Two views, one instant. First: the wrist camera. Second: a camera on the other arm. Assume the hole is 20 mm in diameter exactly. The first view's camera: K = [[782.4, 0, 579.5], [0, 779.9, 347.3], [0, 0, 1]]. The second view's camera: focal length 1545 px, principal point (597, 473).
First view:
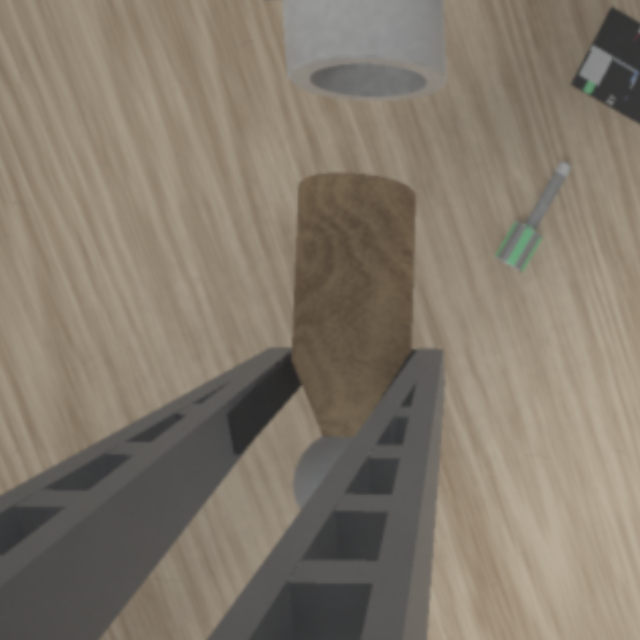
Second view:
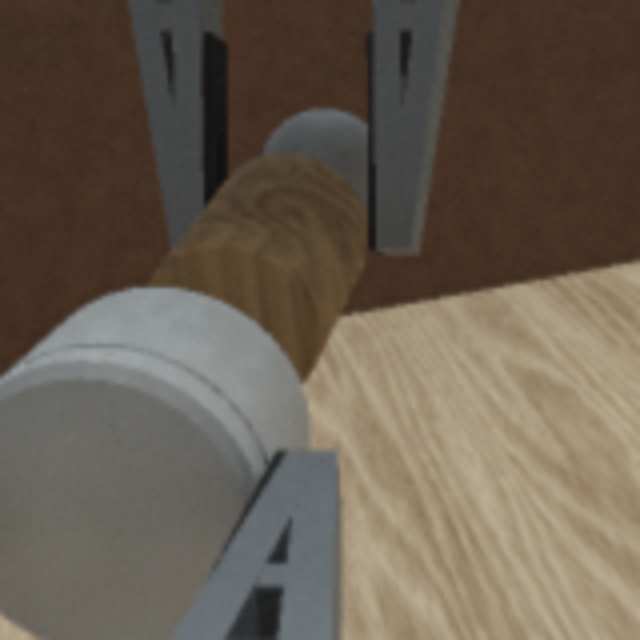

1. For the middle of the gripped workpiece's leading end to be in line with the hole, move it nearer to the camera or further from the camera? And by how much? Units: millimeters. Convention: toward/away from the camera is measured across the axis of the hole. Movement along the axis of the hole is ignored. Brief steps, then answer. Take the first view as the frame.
The first view: leading end at (358, 188), hole at (369, 81)
The second view: leading end at (231, 328), hole at (171, 421)
Let g be the gap along the axis, d the offset away from the first view's camera, and s the offset to the right in the first view
s ≈ -2.9 mm
In the first view it looks 17.7 mm out along the axis: 0.96 g + 0.27 d = 17.7
In the second view it looks -0.8 mm across the axis (right is positive): 0.82 d - 0.57 s = -0.8
Solving: g = 19.3 mm, d = -3.0 mm
So: further, 3.0 mm
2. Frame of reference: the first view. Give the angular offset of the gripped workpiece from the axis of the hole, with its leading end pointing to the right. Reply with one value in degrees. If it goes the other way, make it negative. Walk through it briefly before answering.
Leading end at (358, 188)
30 mm back along its center line: (352, 361)
If it were straight, that would be at (368, 361)
The difference has a component of 15.7 px to the left
At about 6.03 px/mm, that's 15.7 / 6.03 = 2.6 mm
Its rear end leans asin(2.6 / 30) = 5° that way, so its leading end points to the right
So: 5
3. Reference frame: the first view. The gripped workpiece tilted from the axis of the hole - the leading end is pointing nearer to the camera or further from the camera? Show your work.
If it were straight, the gripped workpiece would be seen about 81° from end-on
It's seen about 75° from end-on
Its rear end leans 81 - 75 = 6° nearer to the camera, so its leading end points further from the camera
So: further
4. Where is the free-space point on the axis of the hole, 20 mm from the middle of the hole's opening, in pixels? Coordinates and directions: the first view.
(375, 195)
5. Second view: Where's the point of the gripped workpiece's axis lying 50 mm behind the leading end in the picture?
(325, 176)
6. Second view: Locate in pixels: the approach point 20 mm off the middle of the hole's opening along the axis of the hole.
(218, 358)
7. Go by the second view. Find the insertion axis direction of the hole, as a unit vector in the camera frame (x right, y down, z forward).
[0.00, 0.38, -0.93]
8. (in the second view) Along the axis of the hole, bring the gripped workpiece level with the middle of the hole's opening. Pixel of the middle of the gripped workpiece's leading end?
(187, 385)
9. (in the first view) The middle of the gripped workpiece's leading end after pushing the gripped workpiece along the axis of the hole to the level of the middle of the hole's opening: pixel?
(351, 76)
